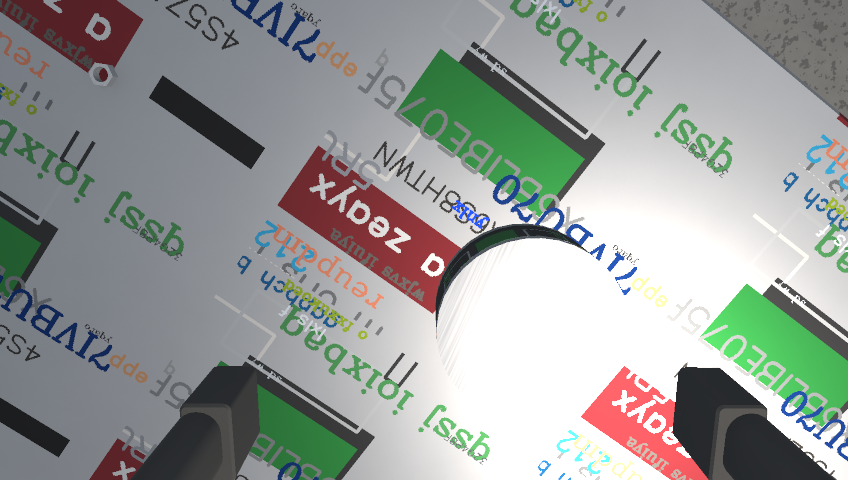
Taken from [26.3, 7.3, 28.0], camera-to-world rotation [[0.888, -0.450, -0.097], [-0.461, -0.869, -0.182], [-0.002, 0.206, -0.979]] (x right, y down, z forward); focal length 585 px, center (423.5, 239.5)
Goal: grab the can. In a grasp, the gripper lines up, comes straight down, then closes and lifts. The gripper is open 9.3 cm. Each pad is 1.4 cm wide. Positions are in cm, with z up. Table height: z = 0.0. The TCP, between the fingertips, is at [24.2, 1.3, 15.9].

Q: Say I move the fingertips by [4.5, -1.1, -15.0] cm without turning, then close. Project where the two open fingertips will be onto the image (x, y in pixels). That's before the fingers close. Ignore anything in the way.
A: [441, 228] and [639, 228]

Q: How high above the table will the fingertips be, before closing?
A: 0.9 cm

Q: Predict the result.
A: A finger catches its edge, and pushes it aside.
